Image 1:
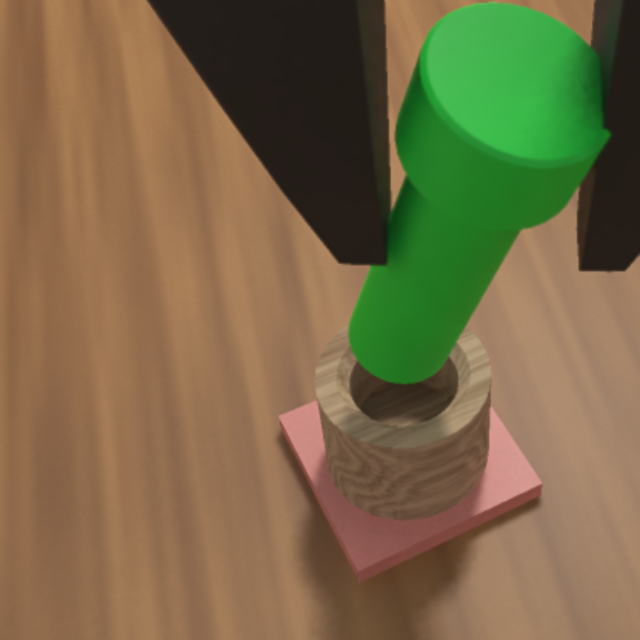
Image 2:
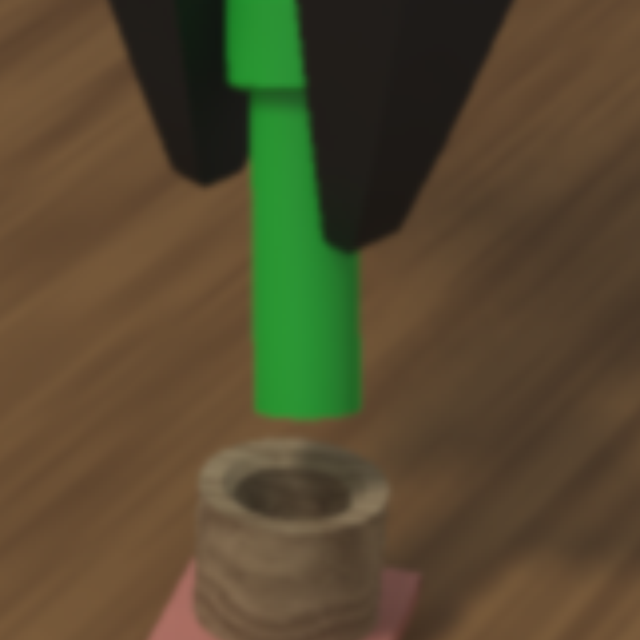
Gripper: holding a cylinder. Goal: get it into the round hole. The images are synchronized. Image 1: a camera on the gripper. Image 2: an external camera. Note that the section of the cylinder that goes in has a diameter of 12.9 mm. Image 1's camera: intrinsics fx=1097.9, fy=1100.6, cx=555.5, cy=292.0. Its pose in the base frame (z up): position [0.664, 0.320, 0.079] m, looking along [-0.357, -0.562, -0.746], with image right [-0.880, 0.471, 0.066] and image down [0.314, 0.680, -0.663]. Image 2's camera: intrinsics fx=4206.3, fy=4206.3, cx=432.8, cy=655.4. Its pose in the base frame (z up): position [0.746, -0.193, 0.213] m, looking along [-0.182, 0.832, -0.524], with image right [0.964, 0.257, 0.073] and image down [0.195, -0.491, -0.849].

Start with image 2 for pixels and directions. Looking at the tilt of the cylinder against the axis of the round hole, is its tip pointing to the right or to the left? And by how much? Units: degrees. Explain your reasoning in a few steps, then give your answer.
Tip at (307, 409)
30 mm back along its center line: (305, 159)
If it were straight, that would be at (322, 182)
The difference has a component of 18.8 px to the left
At about 8.52 px/mm, that's 18.8 / 8.52 = 2.2 mm
Its upper end leans asin(2.2 / 30) = 4° that way, so its tip points to the right
Answer: right, 4°
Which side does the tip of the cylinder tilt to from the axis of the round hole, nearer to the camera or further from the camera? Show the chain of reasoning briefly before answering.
If it were straight, the cylinder would be seen about 62° from end-on
It's seen about 80° from end-on
Its upper end leans 80 - 62 = 18° further from the camera, so its tip points nearer to the camera
Answer: nearer
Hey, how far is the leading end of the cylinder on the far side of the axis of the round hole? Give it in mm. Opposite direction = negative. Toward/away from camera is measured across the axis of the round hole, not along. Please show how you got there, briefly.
Image 2: tip at (307, 409), round hole at (294, 484)
Image 1: tip at (400, 336), round hole at (403, 374)
Let g be the gap along the axis, d the offset away from image 2's camera, and s the offset to the right in image 2
s ≈ 1.1 mm
In image 2 it looks 9.1 mm out along the axis: 0.87 g + 0.49 d = 9.1
In image 1 it looks 4.7 mm out along the axis: 0.61 g - 0.65 d - 0.45 s = 4.7
Solving: g = 9.8 mm, d = 1.2 mm
Answer: 1.2
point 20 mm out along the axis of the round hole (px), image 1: (397, 270)
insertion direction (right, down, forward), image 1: [-0.07, 0.66, 0.75]
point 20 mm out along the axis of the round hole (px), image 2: (303, 338)
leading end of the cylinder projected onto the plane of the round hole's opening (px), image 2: (303, 480)
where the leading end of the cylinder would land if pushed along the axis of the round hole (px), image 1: (403, 383)
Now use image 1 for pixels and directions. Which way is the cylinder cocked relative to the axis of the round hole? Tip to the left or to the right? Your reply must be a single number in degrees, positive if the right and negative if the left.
-14
